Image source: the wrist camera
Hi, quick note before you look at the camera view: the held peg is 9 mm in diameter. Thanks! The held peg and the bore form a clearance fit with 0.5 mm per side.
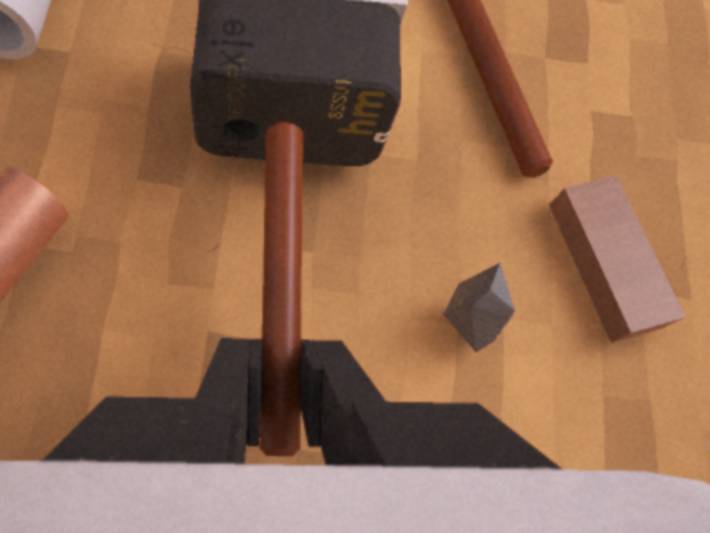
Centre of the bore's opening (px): [241, 130]
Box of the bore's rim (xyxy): [222, 119, 259, 141]
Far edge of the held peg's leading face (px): [283, 134]
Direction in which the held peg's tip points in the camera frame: [0.02, -0.98, 0.21]
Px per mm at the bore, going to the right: 3.8
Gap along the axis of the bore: 7 mm
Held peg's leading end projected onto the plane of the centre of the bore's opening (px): [285, 102]
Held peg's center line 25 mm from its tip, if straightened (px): [278, 221]
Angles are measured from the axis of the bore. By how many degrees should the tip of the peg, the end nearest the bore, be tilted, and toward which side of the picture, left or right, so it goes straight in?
3° to the right
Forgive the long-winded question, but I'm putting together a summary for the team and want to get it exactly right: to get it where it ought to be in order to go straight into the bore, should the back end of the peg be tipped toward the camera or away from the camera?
Toward
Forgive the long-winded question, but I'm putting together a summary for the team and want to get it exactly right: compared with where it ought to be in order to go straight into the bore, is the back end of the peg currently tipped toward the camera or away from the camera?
Away
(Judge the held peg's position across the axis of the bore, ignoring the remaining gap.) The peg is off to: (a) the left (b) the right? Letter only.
b
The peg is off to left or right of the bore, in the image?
Right
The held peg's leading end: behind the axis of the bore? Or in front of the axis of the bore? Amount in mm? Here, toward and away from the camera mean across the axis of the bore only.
14 mm in front
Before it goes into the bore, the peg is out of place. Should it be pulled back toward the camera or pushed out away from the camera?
Pushed out
